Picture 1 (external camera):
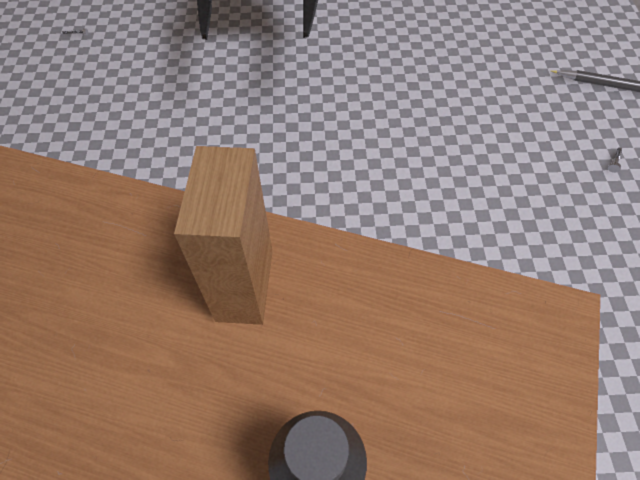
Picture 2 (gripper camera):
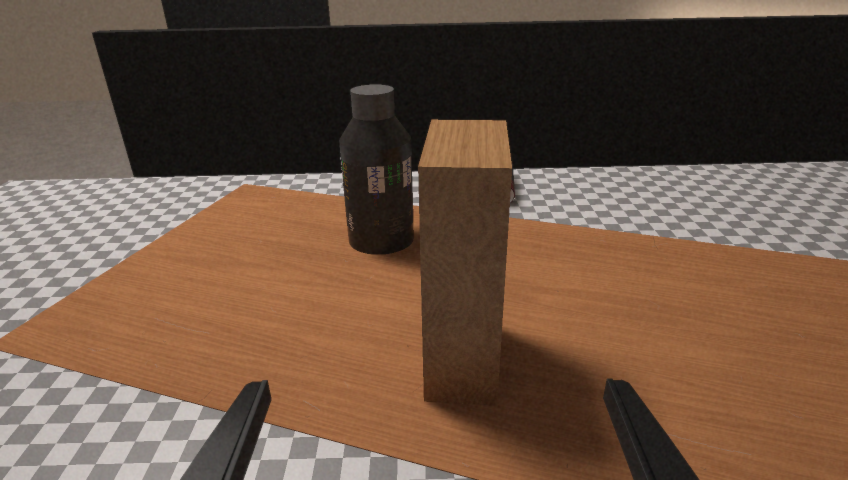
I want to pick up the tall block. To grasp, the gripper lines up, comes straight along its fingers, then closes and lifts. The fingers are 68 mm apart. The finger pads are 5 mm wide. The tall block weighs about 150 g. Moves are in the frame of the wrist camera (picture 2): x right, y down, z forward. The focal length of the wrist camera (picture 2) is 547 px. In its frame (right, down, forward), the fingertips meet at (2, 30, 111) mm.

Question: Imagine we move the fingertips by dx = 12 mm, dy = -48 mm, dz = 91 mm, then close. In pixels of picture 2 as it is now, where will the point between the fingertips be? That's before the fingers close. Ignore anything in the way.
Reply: (464, 191)

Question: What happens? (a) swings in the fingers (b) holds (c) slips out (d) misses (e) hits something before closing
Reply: d

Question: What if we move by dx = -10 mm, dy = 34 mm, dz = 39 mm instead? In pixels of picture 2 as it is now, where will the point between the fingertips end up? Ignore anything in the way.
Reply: (397, 474)

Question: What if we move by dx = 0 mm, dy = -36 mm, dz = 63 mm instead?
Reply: (431, 223)

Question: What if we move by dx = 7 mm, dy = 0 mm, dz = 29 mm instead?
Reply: (459, 357)

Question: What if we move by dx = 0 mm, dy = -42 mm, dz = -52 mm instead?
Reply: (450, 129)
